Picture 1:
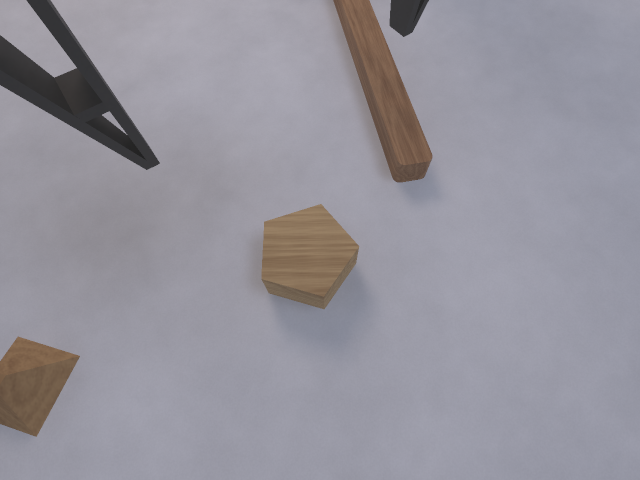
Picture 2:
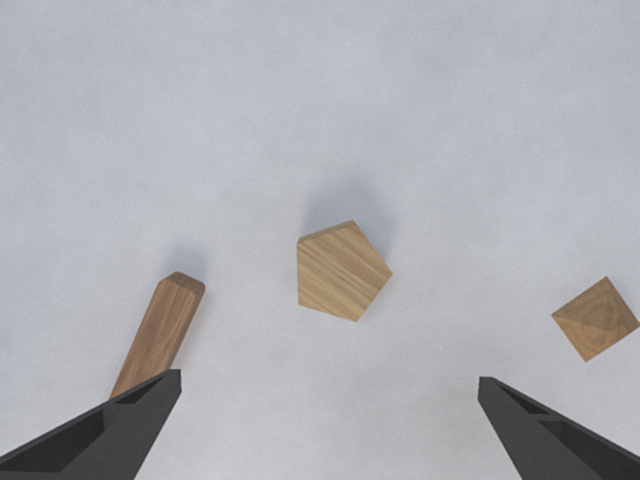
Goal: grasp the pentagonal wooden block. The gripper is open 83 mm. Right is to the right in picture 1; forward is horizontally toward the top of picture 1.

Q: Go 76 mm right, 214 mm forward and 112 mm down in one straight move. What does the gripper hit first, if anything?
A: The hammer
